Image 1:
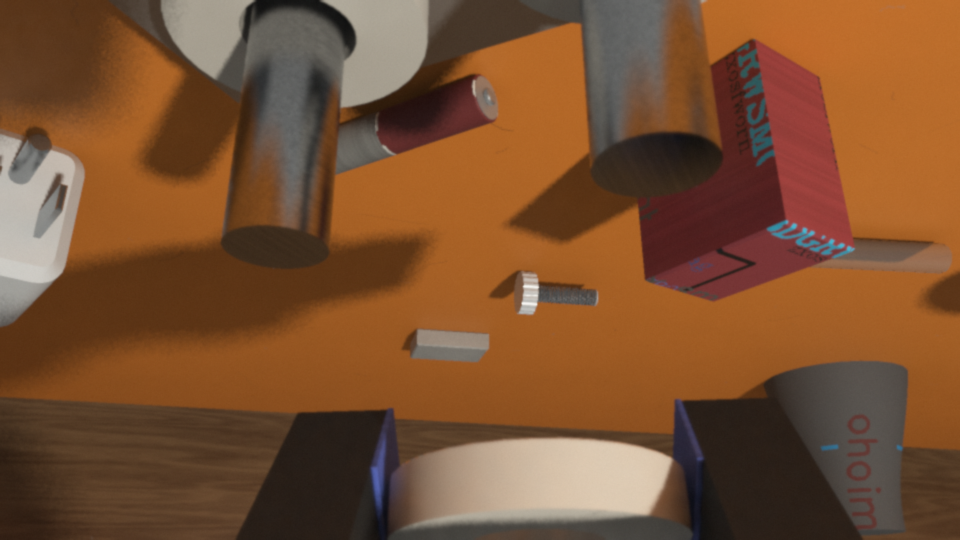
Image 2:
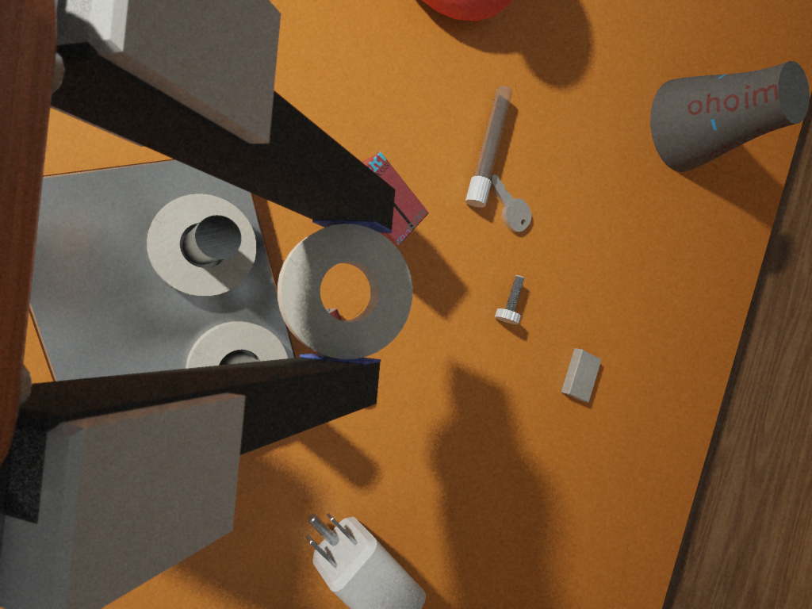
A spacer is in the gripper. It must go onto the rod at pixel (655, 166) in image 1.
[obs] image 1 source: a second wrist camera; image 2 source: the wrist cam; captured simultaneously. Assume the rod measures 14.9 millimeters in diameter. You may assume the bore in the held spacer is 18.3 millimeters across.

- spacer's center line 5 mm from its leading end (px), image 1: [537, 517]
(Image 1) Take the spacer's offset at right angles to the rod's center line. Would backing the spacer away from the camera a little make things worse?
Yes
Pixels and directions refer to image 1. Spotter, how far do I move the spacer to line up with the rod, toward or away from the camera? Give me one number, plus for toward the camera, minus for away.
+33.2 mm
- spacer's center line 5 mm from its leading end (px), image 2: [347, 291]
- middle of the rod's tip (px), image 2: [218, 237]
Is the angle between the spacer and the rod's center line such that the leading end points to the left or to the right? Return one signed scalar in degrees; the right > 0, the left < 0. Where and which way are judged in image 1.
-1
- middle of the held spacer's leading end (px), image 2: [343, 292]
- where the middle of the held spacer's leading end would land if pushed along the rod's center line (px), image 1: [529, 282]
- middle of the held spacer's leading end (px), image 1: [535, 481]
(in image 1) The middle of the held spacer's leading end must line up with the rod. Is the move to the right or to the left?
right
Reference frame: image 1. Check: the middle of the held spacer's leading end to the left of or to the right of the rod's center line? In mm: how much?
17.4 mm left
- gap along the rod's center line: 30.2 mm
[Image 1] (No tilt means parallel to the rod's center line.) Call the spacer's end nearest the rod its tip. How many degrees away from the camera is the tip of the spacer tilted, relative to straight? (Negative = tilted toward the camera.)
7°
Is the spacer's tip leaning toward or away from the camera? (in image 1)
It's leaning away from the camera.
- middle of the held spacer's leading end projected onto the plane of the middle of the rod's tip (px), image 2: [312, 291]
